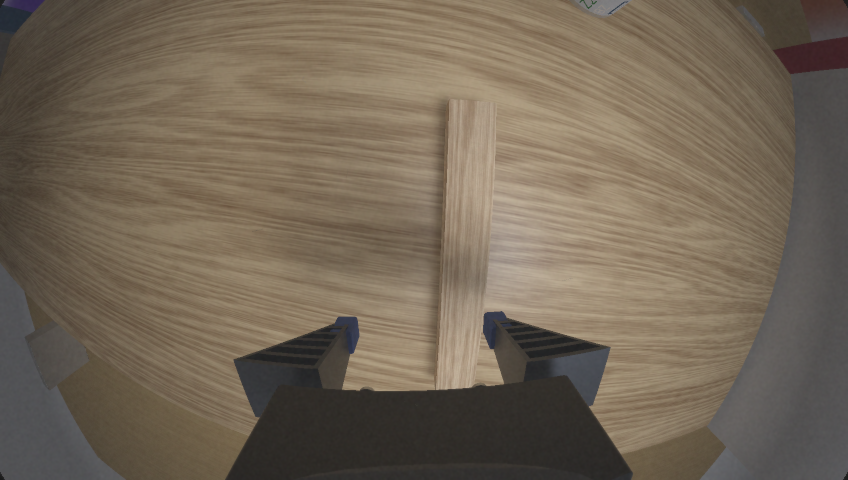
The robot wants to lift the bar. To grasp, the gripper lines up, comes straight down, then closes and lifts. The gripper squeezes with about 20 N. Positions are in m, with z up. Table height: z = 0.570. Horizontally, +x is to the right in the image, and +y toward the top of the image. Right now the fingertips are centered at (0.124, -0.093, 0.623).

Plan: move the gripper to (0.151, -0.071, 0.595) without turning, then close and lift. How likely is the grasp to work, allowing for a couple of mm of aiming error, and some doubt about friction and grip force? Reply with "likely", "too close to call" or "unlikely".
unlikely
